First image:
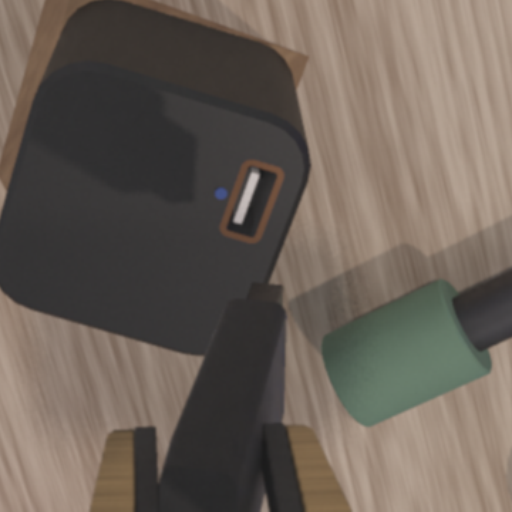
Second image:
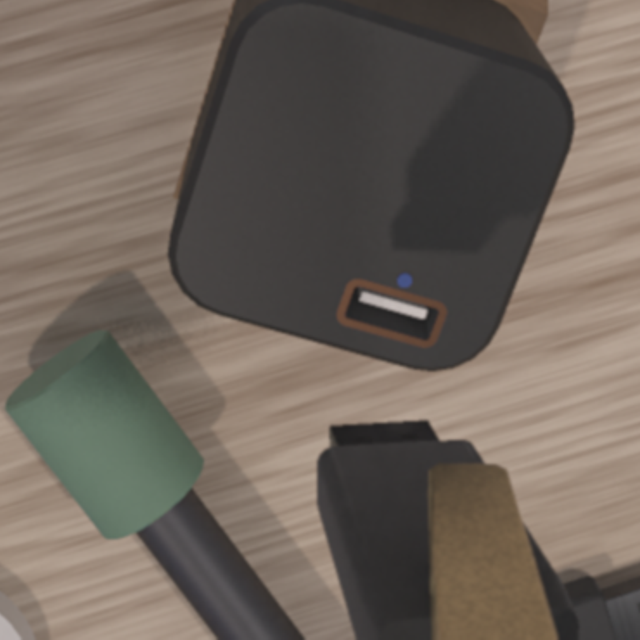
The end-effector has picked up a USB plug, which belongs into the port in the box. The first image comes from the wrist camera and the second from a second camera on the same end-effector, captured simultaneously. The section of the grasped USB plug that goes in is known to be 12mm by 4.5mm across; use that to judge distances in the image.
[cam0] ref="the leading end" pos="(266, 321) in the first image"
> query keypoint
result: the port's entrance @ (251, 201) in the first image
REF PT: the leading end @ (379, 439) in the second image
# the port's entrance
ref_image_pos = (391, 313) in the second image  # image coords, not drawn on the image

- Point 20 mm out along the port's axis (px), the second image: (402, 381)
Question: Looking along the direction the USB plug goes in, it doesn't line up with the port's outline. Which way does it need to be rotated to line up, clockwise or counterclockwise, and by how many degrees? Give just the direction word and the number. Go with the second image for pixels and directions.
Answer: clockwise 18
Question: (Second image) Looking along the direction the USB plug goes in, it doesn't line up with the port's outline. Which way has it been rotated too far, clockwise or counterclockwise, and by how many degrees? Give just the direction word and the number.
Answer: counterclockwise 18
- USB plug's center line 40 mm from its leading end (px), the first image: (218, 475)
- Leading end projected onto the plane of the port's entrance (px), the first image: (257, 221)
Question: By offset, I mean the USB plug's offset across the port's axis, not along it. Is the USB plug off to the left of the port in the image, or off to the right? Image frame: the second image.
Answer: It's off to the left.
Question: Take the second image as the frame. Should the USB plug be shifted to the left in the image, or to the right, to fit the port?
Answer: It should be shifted to the right.
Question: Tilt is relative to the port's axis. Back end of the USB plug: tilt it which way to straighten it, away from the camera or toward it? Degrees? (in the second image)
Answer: Away from the camera, 10°
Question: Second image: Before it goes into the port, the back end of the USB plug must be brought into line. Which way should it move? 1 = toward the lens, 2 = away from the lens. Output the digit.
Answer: 2
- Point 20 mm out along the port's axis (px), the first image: (256, 257)
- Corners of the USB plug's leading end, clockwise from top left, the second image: (328, 424), (428, 418), (428, 454), (328, 461)
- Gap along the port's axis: 32 mm
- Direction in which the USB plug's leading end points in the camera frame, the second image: [-0.16, -0.13, 0.98]
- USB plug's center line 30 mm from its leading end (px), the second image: (427, 545)
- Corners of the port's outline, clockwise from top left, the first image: (248, 164), (278, 173), (254, 238), (225, 229)
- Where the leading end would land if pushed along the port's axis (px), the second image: (366, 320)
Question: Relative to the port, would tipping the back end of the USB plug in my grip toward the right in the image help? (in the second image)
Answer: No
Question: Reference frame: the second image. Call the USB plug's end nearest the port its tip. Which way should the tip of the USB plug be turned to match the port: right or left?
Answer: Right
